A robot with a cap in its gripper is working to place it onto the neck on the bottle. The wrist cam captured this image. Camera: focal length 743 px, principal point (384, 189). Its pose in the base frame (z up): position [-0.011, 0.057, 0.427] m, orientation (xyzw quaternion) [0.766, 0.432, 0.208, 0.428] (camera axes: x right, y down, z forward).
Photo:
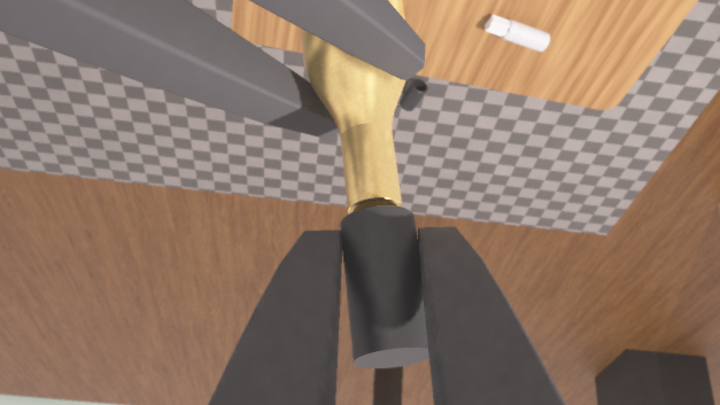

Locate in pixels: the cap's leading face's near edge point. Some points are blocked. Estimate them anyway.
(375, 205)
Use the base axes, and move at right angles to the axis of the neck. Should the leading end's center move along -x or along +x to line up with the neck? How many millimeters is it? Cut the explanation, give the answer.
+x, 1.3 mm
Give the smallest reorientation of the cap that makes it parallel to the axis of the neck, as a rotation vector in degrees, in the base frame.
[0, 0, 0]
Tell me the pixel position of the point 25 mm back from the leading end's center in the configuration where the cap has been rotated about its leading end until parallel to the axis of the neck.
(392, 344)
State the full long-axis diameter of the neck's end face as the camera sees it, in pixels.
54 px
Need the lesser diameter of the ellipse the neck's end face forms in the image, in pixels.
22 px
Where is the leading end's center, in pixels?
(377, 220)
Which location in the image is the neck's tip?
(375, 210)
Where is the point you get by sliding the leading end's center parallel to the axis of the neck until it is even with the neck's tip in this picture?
(375, 206)
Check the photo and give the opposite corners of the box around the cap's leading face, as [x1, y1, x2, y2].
[339, 204, 414, 235]
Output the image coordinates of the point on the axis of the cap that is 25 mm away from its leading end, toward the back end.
(392, 344)
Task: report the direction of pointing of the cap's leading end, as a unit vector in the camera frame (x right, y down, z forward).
[-0.11, -0.89, 0.43]
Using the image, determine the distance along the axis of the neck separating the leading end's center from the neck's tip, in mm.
3.0 mm
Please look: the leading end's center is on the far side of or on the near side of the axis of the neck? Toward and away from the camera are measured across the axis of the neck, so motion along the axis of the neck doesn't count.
Near side
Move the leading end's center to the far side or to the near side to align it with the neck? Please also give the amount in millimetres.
Far side, 1.6 mm
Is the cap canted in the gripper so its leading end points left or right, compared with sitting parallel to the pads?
Left
